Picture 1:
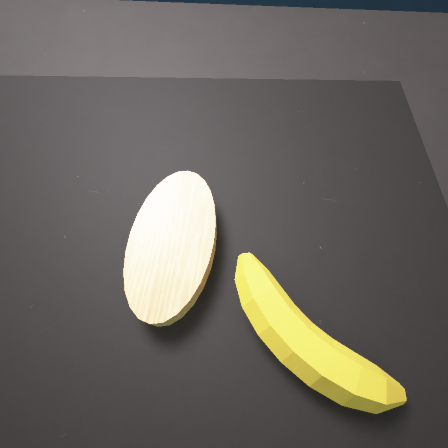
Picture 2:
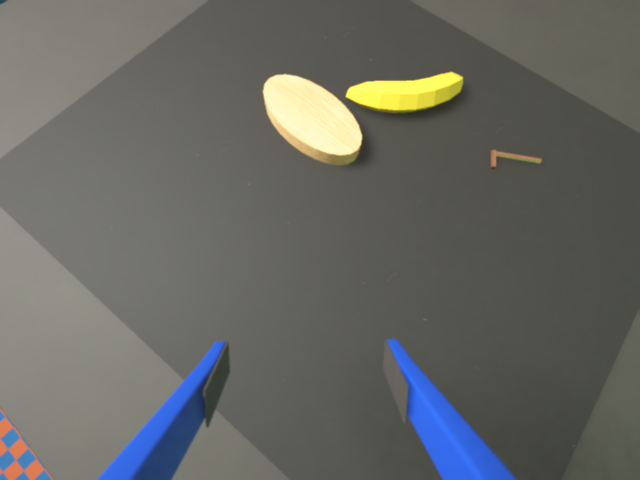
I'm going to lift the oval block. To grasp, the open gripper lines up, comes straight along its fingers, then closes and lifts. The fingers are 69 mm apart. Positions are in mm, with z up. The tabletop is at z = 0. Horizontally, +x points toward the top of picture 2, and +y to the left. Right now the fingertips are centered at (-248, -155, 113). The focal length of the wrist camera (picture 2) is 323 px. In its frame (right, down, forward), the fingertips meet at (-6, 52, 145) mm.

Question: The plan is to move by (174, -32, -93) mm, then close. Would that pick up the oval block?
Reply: No

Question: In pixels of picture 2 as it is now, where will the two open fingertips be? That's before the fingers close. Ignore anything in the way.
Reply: (306, 144) and (383, 145)

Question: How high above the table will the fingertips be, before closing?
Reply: 20 mm

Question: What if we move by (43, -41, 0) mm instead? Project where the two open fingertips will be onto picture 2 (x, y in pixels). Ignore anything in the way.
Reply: (320, 262) and (459, 262)

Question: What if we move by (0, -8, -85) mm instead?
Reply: (268, 352) and (367, 351)
